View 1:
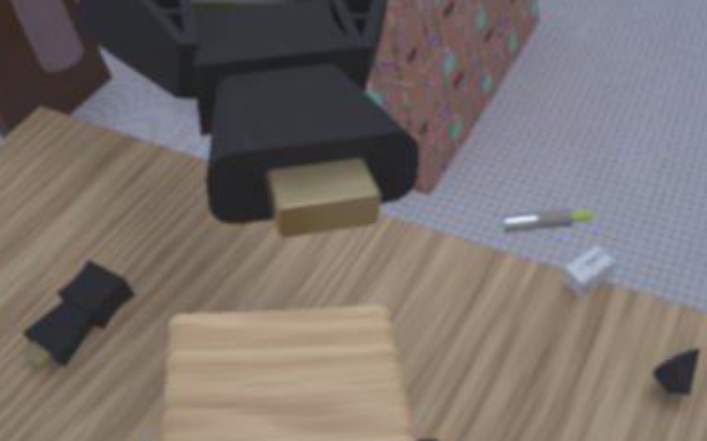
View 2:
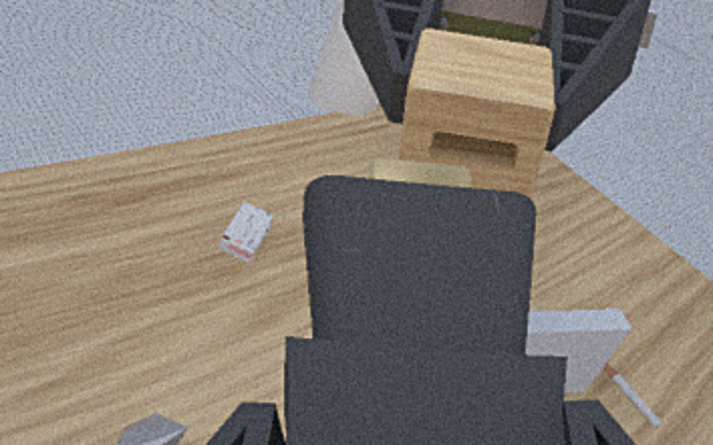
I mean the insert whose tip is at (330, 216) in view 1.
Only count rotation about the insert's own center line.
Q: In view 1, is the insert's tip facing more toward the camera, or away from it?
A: toward

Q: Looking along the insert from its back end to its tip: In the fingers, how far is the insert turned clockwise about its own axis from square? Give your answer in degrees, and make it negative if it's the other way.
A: 8

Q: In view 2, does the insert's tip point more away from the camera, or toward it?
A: away
